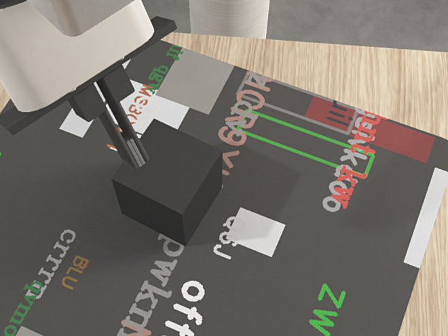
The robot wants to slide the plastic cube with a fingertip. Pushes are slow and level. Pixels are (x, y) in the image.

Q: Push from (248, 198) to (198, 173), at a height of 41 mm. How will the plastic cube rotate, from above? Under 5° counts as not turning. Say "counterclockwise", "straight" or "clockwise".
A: counterclockwise
